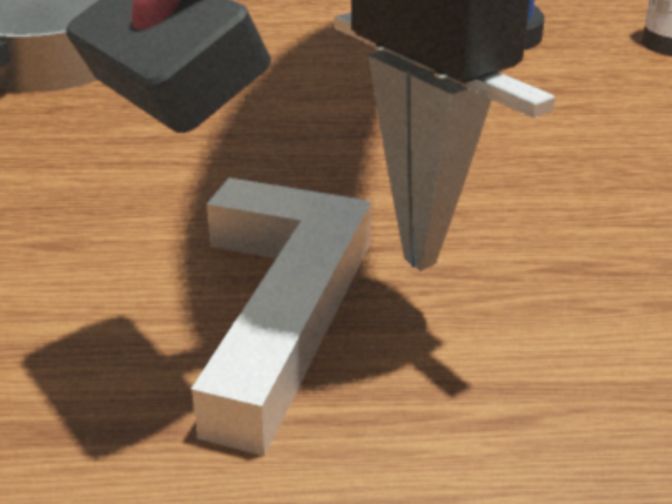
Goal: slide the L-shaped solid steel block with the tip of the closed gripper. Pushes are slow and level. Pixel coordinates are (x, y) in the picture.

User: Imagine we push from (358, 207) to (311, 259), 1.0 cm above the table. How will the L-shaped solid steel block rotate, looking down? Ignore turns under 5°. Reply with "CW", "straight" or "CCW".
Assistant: straight
